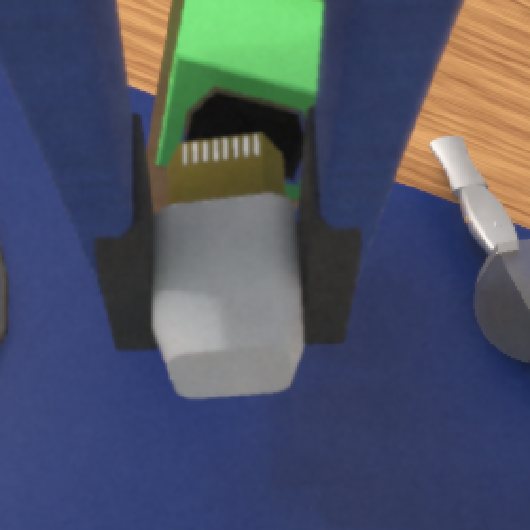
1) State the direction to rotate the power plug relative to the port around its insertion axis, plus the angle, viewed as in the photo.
clockwise, 19°
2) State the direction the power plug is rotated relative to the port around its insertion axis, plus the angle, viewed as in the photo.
counterclockwise, 19°
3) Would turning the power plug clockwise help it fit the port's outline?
Yes.
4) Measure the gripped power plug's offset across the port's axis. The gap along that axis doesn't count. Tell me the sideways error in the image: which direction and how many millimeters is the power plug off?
Left, 3.0 mm
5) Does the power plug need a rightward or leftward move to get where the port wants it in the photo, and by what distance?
Rightward, 3.0 mm
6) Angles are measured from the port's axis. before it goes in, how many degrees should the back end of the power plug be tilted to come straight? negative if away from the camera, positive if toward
+8°
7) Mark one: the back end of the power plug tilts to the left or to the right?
right
